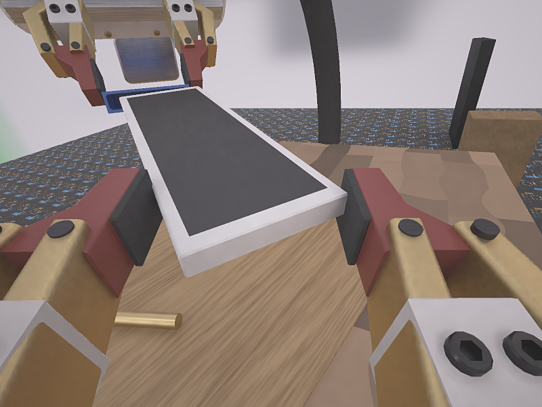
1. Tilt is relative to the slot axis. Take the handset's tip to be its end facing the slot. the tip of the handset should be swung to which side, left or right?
right
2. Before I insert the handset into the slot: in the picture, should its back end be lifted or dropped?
Lifted
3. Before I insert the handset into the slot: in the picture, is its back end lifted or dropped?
Dropped
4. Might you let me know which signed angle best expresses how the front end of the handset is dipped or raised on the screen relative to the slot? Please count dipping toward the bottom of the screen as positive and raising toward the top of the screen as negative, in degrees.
-12°
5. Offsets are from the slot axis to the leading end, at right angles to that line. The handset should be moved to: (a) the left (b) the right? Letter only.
a
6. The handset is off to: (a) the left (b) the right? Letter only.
b
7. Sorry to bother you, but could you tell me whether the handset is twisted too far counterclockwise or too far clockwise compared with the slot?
Counterclockwise
